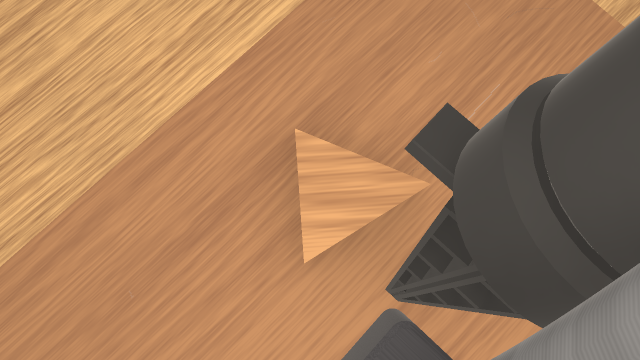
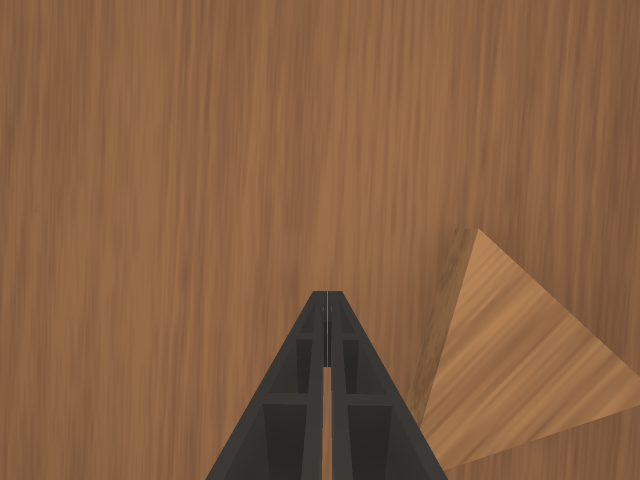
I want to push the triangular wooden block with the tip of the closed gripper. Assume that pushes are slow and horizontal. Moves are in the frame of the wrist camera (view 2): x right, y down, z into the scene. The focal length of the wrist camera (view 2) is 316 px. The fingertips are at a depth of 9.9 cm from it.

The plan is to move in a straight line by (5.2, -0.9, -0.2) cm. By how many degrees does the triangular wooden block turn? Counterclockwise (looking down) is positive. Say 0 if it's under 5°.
-27
